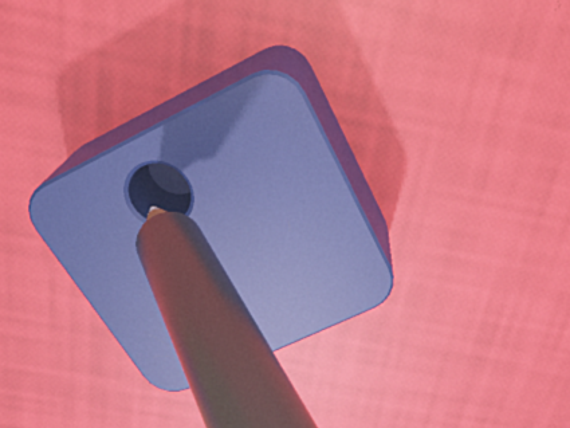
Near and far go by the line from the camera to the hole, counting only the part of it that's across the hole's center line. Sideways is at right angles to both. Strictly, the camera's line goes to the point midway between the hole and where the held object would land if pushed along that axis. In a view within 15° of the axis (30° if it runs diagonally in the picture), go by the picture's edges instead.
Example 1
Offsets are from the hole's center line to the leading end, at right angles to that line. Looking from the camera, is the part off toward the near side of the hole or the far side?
Far side

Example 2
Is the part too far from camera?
Yes

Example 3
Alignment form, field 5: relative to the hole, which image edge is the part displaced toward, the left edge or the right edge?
Right edge

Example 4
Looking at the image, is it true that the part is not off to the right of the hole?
No

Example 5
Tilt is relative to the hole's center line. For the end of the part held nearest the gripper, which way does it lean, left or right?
right

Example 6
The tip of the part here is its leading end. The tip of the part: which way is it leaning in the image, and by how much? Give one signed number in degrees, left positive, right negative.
17.7°

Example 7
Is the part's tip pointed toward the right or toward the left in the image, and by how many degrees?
Toward the left, 17.7°
